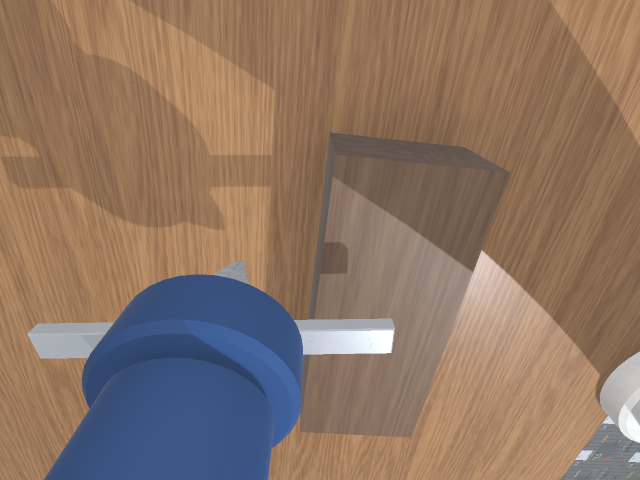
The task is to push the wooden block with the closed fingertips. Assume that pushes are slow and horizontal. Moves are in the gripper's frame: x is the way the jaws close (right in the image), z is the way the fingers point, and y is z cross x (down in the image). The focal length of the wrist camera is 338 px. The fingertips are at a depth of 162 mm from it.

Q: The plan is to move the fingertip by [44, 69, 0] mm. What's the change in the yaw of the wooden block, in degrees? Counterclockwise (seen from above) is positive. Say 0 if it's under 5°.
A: 14
